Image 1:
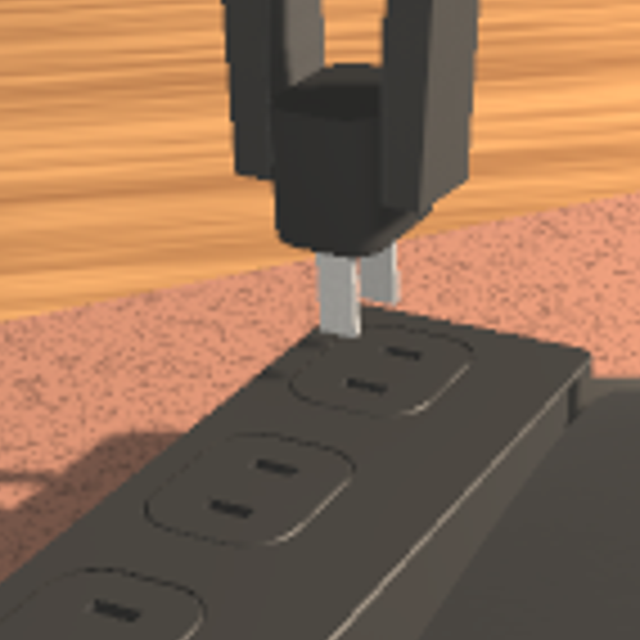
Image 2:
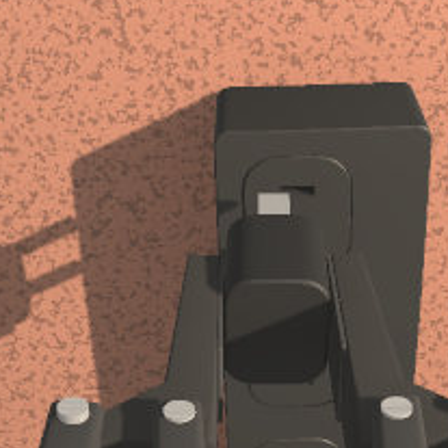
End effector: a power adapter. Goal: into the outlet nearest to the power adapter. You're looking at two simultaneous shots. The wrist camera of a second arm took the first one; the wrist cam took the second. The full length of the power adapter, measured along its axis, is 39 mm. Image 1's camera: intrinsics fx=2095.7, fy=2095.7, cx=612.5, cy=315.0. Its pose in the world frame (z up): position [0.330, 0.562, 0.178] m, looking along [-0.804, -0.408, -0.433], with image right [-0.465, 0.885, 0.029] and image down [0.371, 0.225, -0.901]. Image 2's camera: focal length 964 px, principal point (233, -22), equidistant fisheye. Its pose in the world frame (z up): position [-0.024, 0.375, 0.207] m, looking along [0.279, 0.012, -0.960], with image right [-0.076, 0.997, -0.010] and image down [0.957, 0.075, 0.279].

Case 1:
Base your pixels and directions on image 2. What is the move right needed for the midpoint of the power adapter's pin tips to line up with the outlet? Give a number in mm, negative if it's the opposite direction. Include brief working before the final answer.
Tip at (273, 221), outlet at (297, 216)
Gap along the axis ≈ 6.8 mm
Pushed straight in, it lands at (272, 205)
Its miss has a component of 24.2 px left
Scale that way ≈ 4.61 px/mm
Offset = 24.2 / 4.61 = 5.2 mm
Answer: 5.2
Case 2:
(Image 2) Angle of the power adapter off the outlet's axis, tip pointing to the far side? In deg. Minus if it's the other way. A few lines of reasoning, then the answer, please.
Tip at (273, 221)
30 mm back along its center line: (275, 307)
If it were straight, that would be at (277, 303)
The difference has a component of 3.1 px to the far side
At about 4.36 px/mm, that's 3.1 / 4.36 = 0.7 mm
Its tail end leans asin(0.7 / 30) = 1° that way, so its tip points to the near side
Answer: -1
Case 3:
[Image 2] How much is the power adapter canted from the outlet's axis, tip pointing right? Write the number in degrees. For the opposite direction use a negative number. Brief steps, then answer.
Tip at (273, 221)
30 mm back along its center line: (275, 307)
If it were straight, that would be at (277, 303)
The difference has a component of 2.2 px left
At about 5.47 px/mm, that's 2.2 / 5.47 = 0.4 mm
Its tail end leans asin(0.4 / 30) = 1° that way, so its tip points right
Answer: 1
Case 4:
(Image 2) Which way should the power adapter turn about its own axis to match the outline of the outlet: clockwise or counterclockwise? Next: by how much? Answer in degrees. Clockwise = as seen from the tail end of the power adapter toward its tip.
Counterclockwise, 2°
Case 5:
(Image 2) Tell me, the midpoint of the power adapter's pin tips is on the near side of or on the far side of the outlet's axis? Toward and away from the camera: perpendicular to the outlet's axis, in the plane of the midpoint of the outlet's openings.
Near side
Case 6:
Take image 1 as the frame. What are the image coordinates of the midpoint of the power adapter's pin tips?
(360, 317)
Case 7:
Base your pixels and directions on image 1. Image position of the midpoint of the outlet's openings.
(383, 369)
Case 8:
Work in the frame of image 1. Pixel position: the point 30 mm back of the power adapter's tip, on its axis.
(351, 143)
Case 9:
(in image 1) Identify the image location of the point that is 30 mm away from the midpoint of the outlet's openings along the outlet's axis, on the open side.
(379, 194)
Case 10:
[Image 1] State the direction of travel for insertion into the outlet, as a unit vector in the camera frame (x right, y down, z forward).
[-0.03, 0.90, 0.43]
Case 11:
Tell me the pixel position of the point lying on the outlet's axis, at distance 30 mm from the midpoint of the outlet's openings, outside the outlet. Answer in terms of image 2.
(305, 294)
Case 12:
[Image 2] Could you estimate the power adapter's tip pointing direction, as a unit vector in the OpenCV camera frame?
[0.02, -0.30, 0.95]
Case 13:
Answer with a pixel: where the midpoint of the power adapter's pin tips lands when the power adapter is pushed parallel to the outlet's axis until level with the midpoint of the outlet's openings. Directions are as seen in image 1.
(361, 355)
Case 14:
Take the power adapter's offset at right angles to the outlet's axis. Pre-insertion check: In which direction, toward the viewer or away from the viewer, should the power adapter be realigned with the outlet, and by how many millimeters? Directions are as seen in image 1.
Toward the viewer, 5.1 mm
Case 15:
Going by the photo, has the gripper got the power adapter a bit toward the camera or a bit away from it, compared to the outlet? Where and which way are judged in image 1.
A bit away from the camera, 5.1 mm.
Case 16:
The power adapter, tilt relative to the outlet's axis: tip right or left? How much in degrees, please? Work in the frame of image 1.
Right, 1°
